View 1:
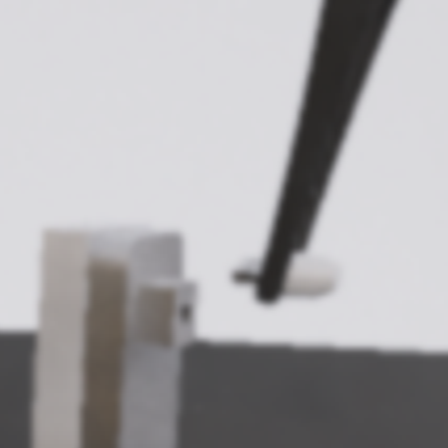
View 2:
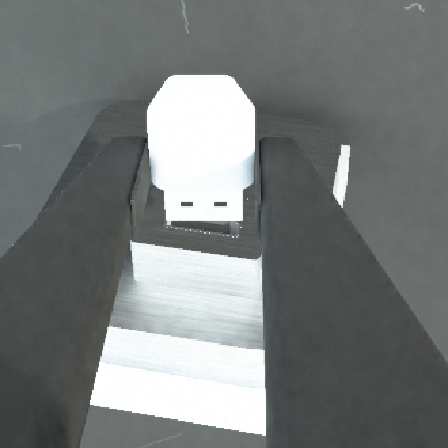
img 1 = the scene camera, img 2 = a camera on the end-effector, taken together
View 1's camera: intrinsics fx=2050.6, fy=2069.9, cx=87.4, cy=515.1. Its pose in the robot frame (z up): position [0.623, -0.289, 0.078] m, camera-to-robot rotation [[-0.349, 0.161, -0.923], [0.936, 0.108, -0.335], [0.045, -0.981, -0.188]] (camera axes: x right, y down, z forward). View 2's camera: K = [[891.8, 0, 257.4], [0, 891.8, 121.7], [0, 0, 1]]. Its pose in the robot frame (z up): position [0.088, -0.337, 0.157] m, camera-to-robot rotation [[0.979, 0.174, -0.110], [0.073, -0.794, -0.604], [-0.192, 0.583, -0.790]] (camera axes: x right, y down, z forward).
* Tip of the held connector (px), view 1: [236, 271]
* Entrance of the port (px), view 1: [186, 313]
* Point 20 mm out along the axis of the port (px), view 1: [254, 318]
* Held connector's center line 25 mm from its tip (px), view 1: [324, 277]
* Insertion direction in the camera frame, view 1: [-0.96, -0.10, 0.27]
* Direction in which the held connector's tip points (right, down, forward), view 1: [-0.96, -0.10, 0.27]
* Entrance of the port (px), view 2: [203, 221]
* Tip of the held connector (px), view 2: [204, 213]
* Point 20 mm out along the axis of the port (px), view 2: [200, 146]
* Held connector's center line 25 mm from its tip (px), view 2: [200, 103]
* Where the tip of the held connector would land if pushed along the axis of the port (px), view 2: [206, 269]
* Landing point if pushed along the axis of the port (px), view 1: [185, 268]

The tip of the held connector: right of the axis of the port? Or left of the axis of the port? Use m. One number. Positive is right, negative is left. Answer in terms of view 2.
0.0002

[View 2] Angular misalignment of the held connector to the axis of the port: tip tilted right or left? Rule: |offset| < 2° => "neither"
neither

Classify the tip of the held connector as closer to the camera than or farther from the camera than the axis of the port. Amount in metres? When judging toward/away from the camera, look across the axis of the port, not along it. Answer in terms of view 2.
Closer, 0.0136 m

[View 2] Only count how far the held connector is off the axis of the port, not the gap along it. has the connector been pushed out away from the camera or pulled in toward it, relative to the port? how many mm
pulled in toward the camera, 13.6 mm

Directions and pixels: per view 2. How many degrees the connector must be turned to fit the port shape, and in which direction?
12° clockwise

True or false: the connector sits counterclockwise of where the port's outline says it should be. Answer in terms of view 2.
True.

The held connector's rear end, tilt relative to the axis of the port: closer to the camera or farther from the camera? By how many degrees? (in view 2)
0°
